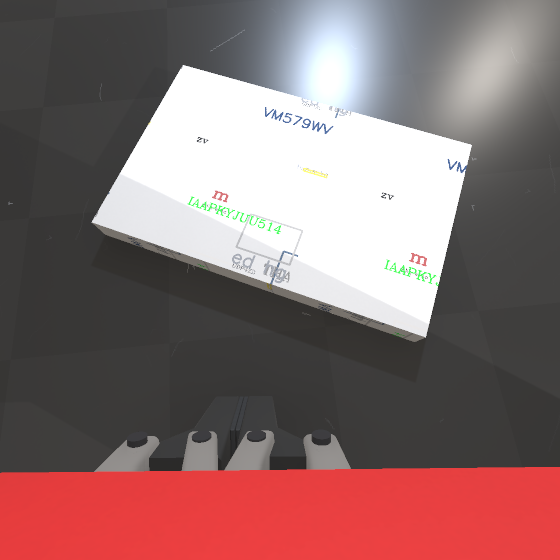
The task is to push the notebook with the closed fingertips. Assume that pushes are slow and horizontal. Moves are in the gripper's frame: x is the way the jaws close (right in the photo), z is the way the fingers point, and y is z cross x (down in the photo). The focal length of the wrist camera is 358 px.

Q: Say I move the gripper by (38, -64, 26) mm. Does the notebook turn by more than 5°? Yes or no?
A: Yes
